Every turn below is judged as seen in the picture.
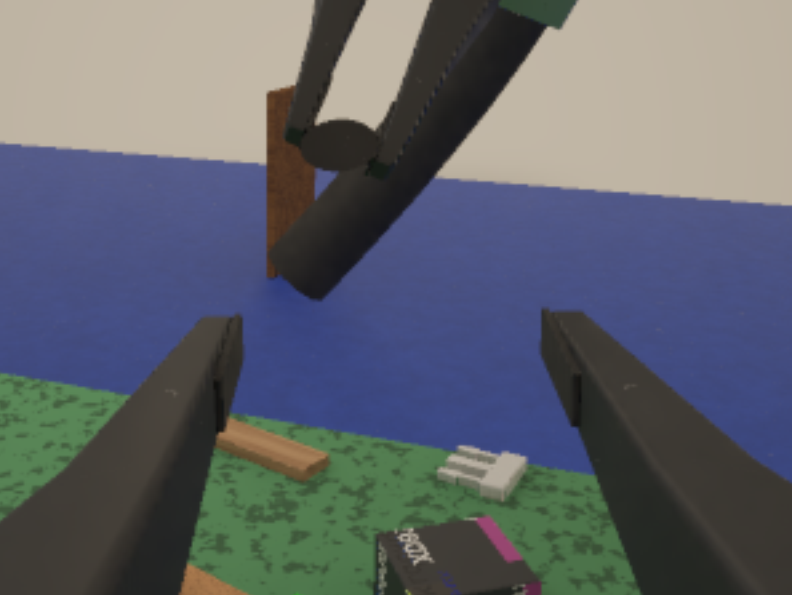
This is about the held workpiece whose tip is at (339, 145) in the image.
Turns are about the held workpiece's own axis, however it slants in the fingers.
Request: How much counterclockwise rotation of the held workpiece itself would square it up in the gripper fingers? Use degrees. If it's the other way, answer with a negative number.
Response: -27

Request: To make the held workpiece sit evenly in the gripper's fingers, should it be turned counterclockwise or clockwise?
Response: Clockwise
